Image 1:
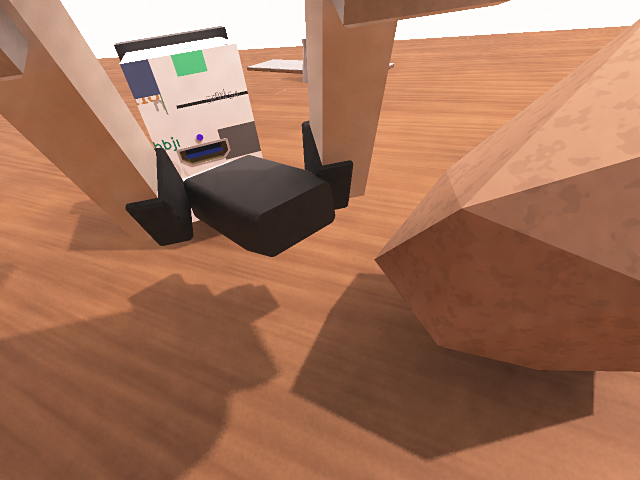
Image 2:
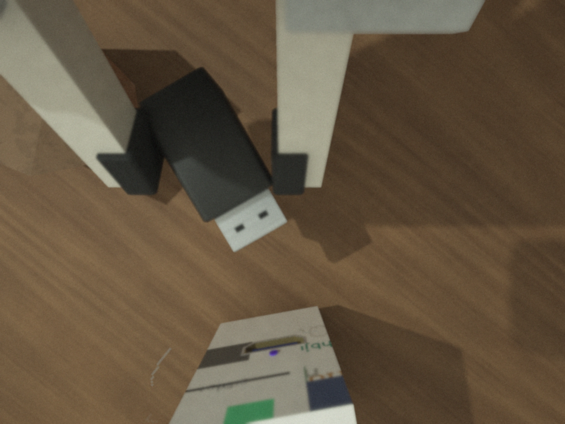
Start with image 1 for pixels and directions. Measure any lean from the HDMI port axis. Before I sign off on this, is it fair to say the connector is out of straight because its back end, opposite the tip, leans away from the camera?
No
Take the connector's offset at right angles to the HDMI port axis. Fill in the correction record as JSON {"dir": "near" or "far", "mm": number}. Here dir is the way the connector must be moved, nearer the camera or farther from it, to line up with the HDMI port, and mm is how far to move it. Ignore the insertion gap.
{"dir": "far", "mm": 3}
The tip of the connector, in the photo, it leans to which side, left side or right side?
left
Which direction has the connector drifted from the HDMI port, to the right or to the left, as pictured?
It has drifted to the left.
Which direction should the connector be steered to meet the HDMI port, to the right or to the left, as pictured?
It should be steered to the right.
